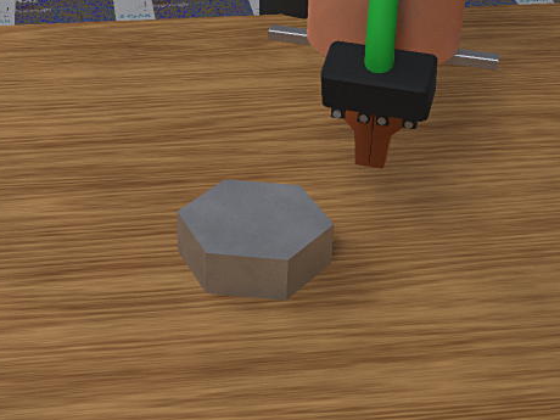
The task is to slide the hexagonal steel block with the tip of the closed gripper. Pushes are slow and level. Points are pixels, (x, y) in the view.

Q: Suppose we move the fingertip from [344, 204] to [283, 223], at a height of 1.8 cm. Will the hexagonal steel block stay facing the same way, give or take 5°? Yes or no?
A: Yes
